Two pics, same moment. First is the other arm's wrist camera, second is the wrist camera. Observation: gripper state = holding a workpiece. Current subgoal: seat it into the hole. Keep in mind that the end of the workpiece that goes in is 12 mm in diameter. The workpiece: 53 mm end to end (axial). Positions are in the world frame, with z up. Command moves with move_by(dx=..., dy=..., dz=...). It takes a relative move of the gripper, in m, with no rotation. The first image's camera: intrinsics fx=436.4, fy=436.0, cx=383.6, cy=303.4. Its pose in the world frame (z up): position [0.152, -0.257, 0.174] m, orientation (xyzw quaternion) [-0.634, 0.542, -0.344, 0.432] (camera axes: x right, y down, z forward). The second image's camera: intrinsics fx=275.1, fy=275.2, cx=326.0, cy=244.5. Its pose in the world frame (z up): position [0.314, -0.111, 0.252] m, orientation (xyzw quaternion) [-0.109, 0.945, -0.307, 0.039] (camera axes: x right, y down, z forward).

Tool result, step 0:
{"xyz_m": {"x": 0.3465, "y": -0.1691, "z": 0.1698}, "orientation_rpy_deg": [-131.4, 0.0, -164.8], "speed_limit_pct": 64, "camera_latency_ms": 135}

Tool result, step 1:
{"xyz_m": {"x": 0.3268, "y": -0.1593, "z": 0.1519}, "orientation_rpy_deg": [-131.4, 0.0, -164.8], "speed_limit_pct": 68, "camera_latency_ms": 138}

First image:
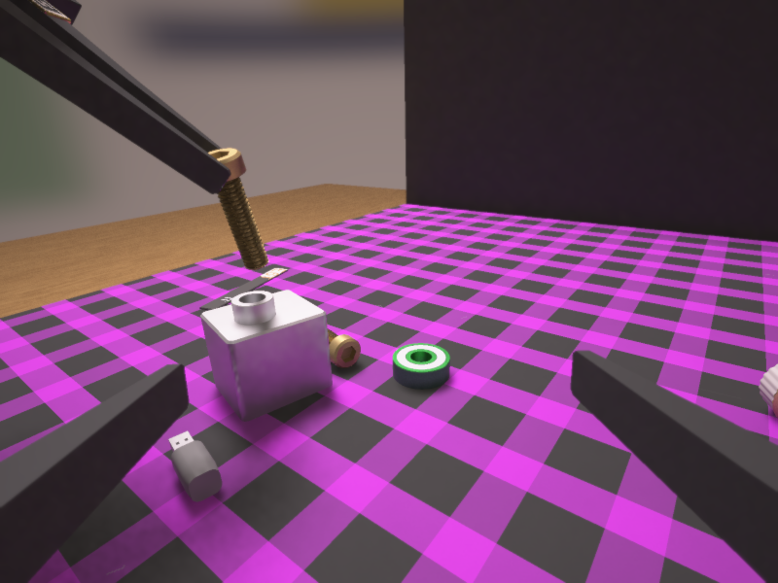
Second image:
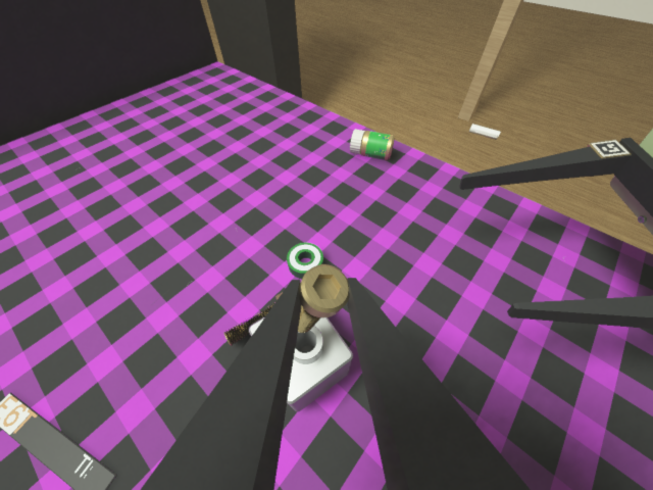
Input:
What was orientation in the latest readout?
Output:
[-131.4, 0.0, -164.8]
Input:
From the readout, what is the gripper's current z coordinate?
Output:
0.1519
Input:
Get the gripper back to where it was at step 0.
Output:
move_by(dx=0.0197, dy=-0.0098, dz=0.0179)
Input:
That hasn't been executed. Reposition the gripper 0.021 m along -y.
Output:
move_by(dx=0.0000, dy=-0.0210, dz=0.0000)
